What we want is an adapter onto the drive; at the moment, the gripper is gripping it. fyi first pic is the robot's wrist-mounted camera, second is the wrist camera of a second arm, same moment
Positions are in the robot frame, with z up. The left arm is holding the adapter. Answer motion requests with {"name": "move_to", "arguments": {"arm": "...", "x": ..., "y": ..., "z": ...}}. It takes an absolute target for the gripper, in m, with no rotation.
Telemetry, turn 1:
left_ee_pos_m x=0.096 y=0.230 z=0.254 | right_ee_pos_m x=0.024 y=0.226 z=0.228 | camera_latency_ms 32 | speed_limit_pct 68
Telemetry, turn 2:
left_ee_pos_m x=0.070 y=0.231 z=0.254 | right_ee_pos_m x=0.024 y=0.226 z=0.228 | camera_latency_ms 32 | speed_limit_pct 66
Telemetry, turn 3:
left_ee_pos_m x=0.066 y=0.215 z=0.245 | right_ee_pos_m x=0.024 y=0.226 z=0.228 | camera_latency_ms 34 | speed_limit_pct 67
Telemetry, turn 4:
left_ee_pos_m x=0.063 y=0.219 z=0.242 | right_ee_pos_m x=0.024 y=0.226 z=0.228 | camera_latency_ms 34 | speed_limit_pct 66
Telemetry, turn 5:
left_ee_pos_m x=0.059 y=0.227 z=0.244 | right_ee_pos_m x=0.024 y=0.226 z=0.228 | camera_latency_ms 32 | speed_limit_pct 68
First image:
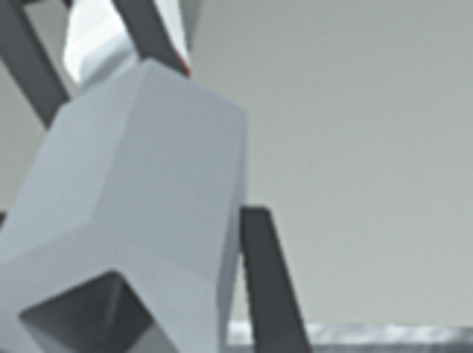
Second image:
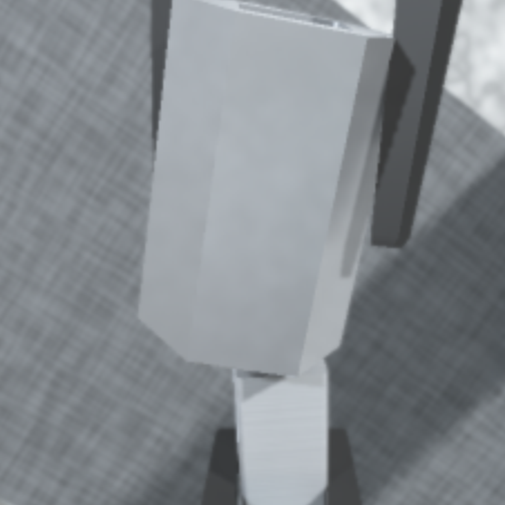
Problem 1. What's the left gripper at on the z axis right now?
0.244 m
